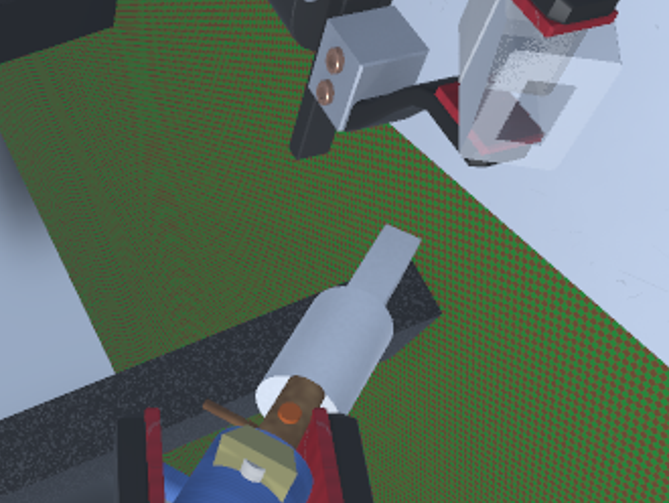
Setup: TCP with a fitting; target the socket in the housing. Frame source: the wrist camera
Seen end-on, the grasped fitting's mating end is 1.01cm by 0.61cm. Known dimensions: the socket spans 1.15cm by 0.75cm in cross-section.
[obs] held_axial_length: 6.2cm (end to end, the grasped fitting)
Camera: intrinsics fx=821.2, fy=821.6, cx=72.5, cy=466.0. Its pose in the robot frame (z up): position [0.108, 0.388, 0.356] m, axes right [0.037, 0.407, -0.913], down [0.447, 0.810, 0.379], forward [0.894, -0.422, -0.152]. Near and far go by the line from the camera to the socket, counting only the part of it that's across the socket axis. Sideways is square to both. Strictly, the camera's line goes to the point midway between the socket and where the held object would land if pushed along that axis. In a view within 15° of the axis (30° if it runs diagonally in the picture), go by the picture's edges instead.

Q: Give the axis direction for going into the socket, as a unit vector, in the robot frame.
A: [0.03, -0.81, -0.59]
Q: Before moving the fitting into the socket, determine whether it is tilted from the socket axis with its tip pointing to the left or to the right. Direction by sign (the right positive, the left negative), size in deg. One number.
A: 20
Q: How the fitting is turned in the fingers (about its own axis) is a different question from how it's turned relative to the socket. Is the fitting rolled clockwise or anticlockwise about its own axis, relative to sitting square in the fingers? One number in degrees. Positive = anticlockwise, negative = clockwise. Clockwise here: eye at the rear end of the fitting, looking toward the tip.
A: 1
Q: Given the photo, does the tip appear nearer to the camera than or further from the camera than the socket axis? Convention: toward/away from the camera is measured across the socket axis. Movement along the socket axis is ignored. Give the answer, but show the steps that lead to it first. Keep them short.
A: Tip at (393, 252), socket at (534, 113)
Gap along the axis ≈ 24.3 mm
Pushed straight in, it lands at (398, 150)
Its miss has a component of 14.0 px further from the camera
Scale that way ≈ 4.78 px/mm
Offset = 14.0 / 4.78 = 2.9 mm
So: further
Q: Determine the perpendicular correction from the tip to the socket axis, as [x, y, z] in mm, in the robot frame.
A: [-10.3, 10.8, -15.3]
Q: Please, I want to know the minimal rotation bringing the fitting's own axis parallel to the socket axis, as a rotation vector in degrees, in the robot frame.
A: [-21, -1, 1]
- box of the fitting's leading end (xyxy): [368, 224, 421, 278]
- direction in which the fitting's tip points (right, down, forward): [0.55, -0.75, 0.36]
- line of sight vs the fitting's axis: 46°
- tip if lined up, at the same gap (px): (542, 221)
